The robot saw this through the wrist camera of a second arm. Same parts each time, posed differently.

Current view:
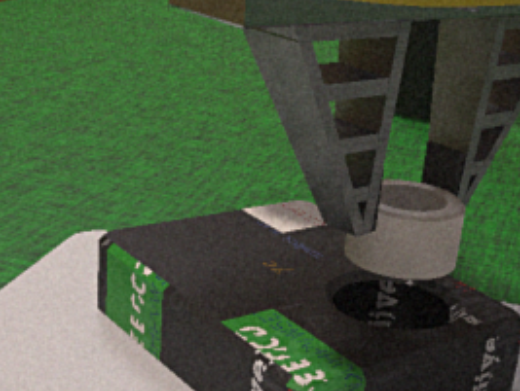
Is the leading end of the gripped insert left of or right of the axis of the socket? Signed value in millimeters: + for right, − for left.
0
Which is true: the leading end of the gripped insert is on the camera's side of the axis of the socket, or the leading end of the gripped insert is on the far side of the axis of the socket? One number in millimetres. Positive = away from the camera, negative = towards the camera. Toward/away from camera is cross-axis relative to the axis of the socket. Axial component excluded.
0
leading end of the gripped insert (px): [400, 256]
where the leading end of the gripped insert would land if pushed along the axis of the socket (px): [393, 298]
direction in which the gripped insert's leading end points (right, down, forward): [-0.12, 0.90, 0.42]
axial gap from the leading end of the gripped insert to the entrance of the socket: 11 mm

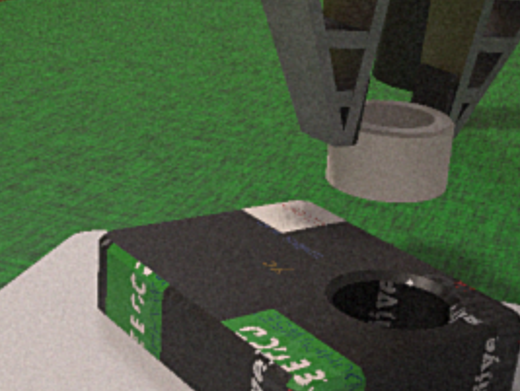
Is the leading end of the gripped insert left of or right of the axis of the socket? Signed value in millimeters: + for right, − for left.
-5
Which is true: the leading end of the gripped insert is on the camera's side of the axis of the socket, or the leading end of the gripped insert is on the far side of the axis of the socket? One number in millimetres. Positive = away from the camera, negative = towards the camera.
-8
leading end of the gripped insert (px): [386, 180]
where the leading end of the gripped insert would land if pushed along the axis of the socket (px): [368, 308]
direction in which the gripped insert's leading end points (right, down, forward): [-0.08, 0.89, 0.45]
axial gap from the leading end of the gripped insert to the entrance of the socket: 30 mm

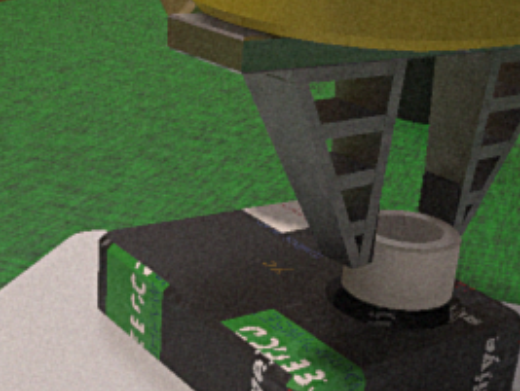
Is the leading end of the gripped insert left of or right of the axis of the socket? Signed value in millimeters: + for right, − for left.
0
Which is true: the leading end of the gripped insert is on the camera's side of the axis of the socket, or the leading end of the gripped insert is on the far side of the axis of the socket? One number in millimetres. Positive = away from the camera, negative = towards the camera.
-1
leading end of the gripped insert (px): [396, 285]
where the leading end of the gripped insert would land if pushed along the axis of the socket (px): [394, 299]
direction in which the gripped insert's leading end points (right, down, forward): [-0.11, 0.90, 0.41]
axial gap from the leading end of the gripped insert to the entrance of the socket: 4 mm

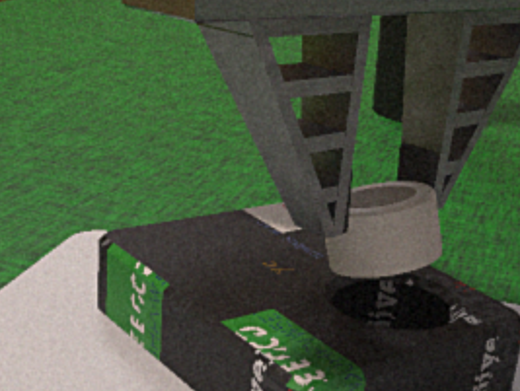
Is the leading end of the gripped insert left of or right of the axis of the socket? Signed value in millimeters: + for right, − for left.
-3
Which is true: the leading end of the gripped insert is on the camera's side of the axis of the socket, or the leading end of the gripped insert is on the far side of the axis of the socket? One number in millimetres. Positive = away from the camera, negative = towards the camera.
-4
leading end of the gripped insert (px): [385, 257]
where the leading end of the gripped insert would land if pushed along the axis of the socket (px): [379, 302]
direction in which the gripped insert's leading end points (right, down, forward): [0.15, 0.93, 0.34]
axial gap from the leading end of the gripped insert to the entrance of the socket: 11 mm

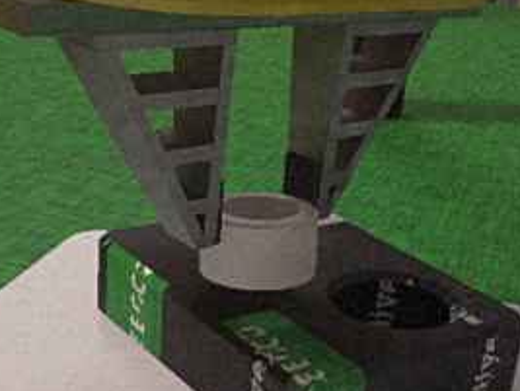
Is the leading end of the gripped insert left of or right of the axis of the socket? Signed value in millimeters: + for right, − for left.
-31
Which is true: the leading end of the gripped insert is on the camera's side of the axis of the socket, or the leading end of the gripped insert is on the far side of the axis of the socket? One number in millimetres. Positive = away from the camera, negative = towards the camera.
-7
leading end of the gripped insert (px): [258, 268]
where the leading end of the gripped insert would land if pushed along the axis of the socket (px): [255, 295]
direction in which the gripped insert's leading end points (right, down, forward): [-0.06, 0.92, 0.38]
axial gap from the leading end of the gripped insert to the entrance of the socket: 7 mm
